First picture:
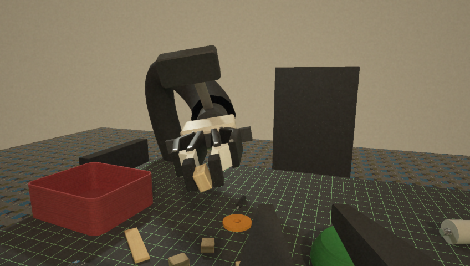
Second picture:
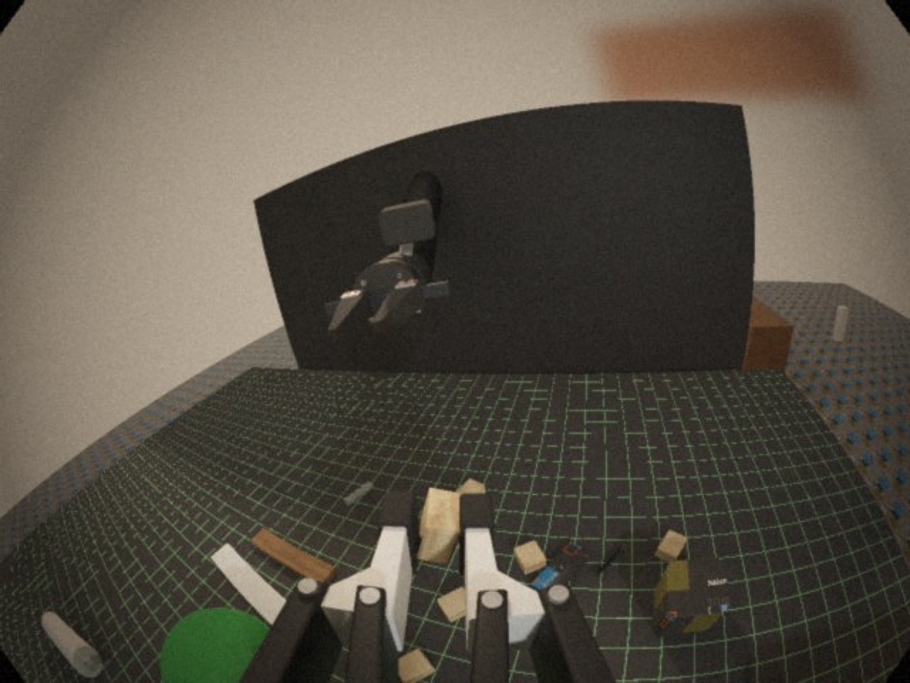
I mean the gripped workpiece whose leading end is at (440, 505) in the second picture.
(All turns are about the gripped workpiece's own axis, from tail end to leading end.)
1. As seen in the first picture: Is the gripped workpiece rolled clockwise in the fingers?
no
